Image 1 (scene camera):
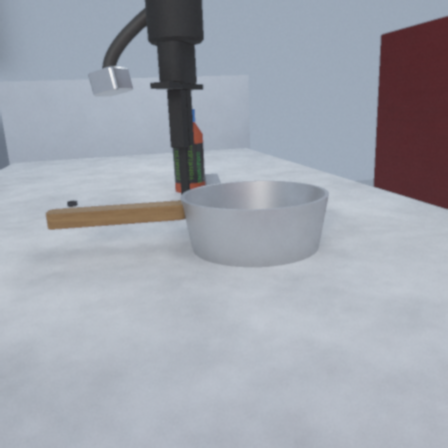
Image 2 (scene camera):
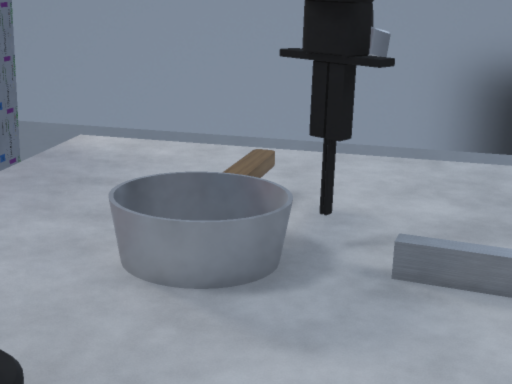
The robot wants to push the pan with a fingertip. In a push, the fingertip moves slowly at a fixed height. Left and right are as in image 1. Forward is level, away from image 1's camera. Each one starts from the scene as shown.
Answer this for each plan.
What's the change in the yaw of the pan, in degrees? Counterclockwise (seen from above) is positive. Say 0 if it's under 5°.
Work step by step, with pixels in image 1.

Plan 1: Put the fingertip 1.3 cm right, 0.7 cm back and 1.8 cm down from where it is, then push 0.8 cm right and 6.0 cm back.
Center of mass: [245, 226]
Path: [198, 219] to [203, 234]
Looking along the push, its line passes 4.0 cm right of the center of mass.
Pushing on the right turns it counterclockwise.
Answer: 23

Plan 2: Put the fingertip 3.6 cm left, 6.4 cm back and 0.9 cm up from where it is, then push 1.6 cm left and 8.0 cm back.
Center of mass: [245, 226]
Path: [143, 209] to [105, 233]
Looking along the push, its line passes 9.9 cm right of the center of mass.
Pushing on the right turns it counterclockwise.
Answer: 26
